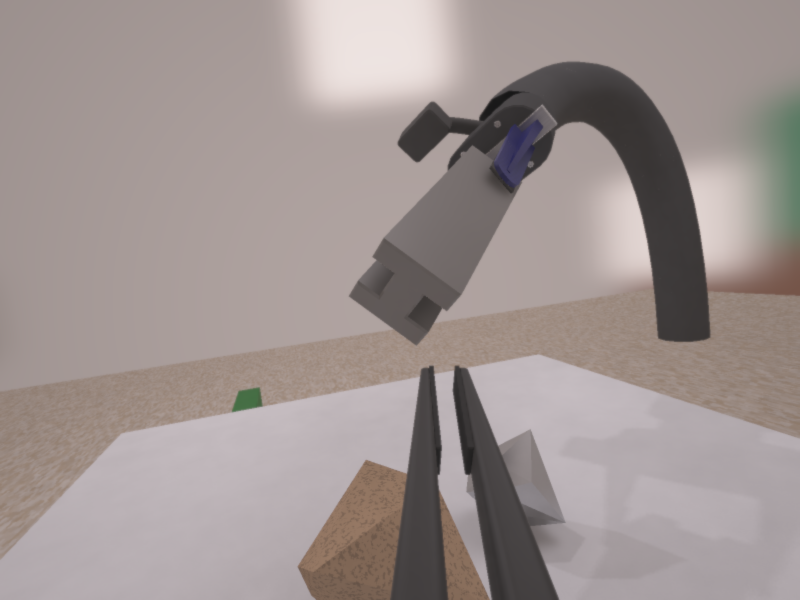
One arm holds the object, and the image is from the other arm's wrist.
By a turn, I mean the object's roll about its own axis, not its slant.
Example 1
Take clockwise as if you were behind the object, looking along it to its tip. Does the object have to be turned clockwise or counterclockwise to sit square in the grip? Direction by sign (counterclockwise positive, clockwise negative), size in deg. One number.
+14

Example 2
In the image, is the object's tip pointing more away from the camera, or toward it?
toward
